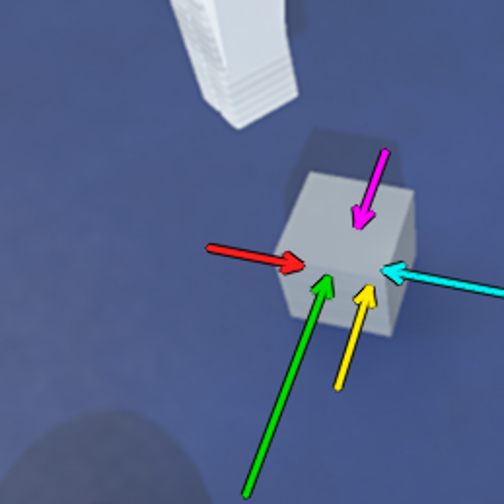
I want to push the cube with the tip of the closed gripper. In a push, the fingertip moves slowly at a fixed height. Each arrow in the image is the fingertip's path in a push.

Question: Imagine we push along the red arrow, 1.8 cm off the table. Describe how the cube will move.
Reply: It slides, and turns counterclockwise by about 25° (seen from above).
